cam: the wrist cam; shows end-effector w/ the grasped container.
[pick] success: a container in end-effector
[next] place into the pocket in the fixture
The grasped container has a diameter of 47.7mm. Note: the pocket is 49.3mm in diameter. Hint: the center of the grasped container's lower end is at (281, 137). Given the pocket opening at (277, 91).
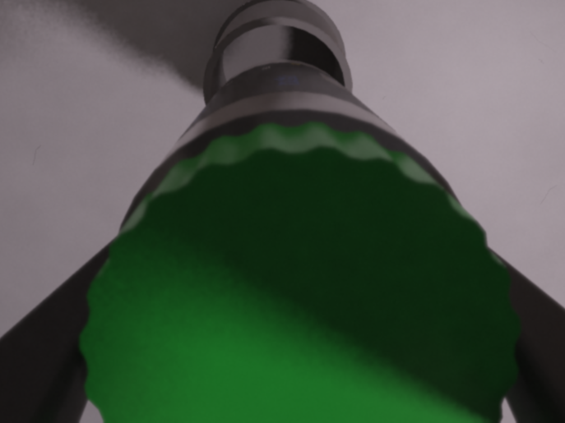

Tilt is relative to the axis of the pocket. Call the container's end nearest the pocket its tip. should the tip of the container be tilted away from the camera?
no

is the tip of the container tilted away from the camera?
yes

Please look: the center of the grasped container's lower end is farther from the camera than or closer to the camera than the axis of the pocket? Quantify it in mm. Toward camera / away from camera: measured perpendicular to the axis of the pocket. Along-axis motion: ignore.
3 mm farther

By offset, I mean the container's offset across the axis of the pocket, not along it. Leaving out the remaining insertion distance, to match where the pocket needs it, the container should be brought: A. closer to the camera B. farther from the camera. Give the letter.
A
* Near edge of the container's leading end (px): (283, 66)
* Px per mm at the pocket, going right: 2.7
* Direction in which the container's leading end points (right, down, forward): [-0.02, -0.20, 0.98]
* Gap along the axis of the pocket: 35 mm
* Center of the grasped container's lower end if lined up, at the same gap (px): (276, 128)
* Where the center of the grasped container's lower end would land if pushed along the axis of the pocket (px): (282, 100)
